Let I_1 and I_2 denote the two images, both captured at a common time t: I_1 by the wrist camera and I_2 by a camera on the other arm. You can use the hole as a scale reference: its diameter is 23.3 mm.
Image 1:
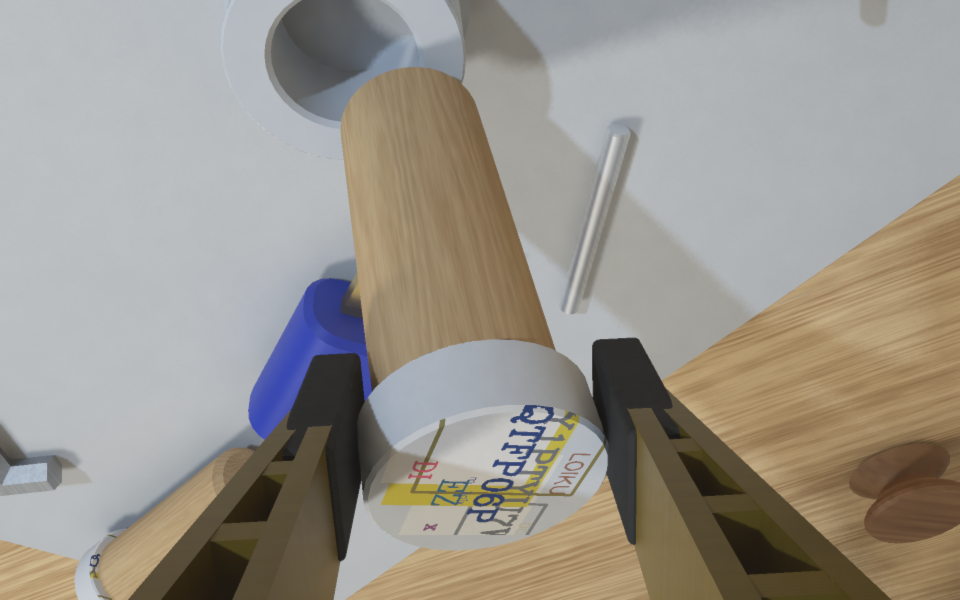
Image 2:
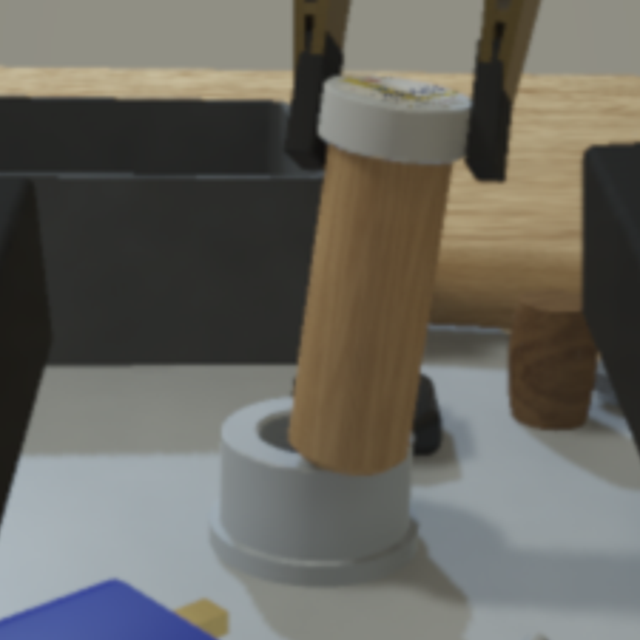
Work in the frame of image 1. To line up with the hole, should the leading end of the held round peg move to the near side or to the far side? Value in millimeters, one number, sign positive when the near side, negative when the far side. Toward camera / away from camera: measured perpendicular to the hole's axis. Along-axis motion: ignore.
10.0

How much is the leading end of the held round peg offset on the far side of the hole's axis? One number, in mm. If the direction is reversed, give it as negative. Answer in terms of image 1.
10.0

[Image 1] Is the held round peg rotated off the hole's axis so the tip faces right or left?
left

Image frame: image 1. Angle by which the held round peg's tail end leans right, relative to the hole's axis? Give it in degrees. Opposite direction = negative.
6
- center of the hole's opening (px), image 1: [345, 63]
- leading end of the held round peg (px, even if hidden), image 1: [409, 122]
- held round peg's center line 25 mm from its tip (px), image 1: [430, 217]
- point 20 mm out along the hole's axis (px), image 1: [341, 136]
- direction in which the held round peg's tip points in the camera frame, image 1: [-0.18, -0.70, 0.69]
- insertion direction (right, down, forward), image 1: [-0.08, -0.71, 0.70]
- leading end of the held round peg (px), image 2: [346, 452]
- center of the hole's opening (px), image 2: [317, 430]
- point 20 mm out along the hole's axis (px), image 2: [321, 335]
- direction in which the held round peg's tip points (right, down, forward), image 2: [-0.13, 0.97, 0.19]
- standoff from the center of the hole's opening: 1.1 mm
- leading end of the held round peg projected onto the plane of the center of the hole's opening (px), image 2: [346, 458]
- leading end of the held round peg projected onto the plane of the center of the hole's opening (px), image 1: [409, 118]

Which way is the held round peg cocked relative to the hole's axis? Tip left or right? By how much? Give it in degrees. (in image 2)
6° left

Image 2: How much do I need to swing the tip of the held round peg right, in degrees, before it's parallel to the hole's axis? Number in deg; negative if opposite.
6
